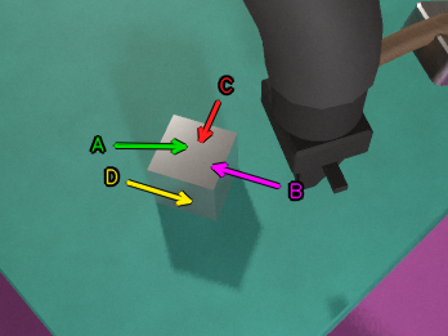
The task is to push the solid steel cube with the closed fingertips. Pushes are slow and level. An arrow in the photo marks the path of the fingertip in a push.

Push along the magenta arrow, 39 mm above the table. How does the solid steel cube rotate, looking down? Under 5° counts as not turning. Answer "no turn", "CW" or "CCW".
no turn
